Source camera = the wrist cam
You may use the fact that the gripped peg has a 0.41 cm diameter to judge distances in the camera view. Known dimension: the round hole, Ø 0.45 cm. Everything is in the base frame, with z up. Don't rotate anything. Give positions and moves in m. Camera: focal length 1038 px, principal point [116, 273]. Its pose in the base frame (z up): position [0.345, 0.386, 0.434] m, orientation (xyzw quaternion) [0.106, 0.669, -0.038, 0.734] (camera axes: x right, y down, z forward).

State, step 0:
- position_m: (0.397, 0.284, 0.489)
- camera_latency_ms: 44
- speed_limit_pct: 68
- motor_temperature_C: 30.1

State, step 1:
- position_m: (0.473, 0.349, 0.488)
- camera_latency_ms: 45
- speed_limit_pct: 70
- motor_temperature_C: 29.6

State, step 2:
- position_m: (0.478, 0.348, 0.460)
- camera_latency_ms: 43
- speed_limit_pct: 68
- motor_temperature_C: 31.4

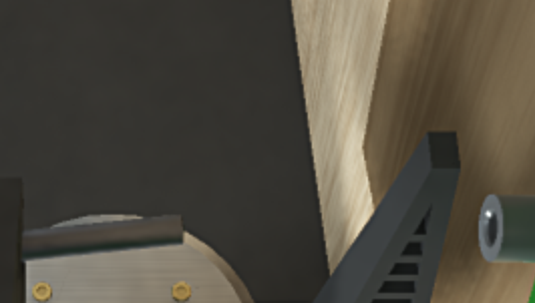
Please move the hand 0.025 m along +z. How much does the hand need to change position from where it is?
(0.000, 0.000, 0.025)
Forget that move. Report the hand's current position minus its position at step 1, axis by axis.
(0.005, -0.001, -0.028)
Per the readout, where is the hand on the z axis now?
0.460 m
